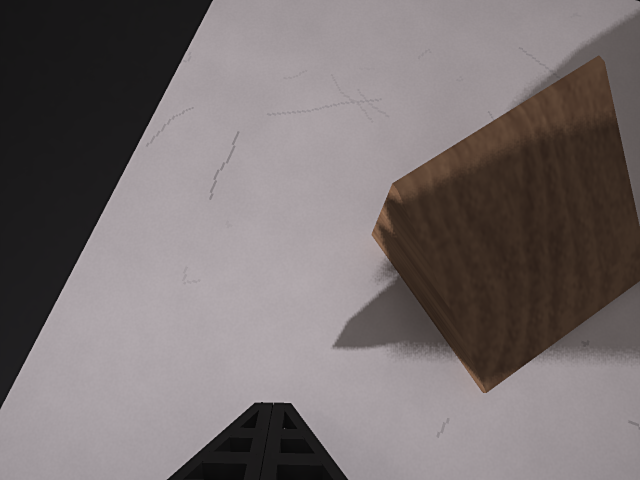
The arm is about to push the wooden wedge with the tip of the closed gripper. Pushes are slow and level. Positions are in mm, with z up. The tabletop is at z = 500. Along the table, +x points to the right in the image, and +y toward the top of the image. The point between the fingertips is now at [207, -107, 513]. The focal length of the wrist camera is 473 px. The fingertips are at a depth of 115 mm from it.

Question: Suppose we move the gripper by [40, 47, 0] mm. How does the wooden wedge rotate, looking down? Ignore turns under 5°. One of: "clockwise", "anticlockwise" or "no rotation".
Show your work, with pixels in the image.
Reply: The push goes from [273, 409] to [427, 224].
In the image, it goes mostly up.
The center of mass is at [507, 219].
The push's line passes left of the center of mass.
Pushing up, left of the center of mass, turns it clockwise.
Answer: clockwise
